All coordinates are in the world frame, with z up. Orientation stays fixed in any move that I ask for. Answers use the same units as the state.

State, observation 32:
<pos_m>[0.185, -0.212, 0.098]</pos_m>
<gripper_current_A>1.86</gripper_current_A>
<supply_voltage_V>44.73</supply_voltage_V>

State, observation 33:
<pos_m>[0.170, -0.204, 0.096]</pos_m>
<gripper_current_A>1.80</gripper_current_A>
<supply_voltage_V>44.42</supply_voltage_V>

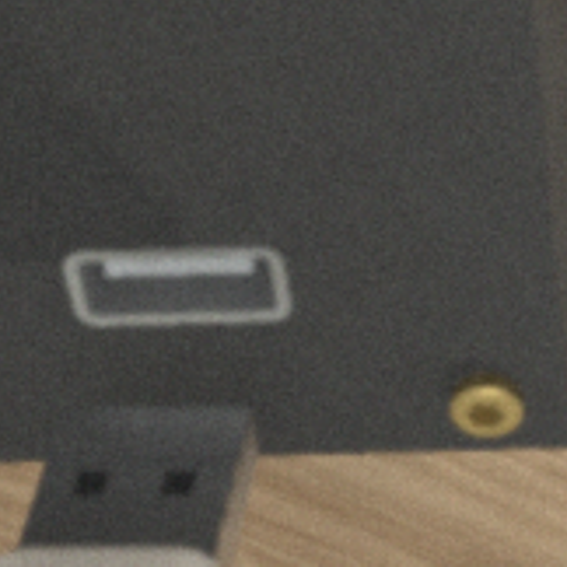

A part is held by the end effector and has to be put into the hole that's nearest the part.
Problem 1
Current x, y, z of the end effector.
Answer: [0.170, -0.204, 0.096]

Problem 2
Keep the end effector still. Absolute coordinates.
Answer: [0.170, -0.204, 0.096]

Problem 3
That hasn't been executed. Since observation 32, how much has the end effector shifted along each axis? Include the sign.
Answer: [-0.015, 0.008, -0.002]

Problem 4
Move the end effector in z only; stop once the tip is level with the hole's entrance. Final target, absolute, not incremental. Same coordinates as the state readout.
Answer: [0.170, -0.204, 0.089]
